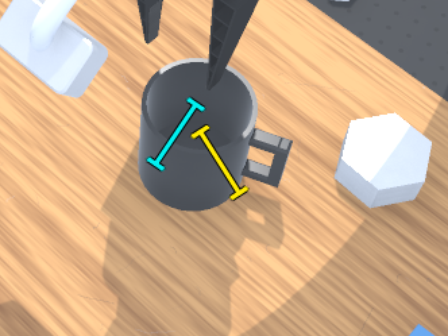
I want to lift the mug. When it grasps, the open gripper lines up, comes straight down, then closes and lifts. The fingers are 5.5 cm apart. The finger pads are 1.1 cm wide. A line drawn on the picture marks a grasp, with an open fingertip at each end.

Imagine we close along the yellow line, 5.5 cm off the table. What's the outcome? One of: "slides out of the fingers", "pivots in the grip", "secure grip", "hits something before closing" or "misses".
secure grip
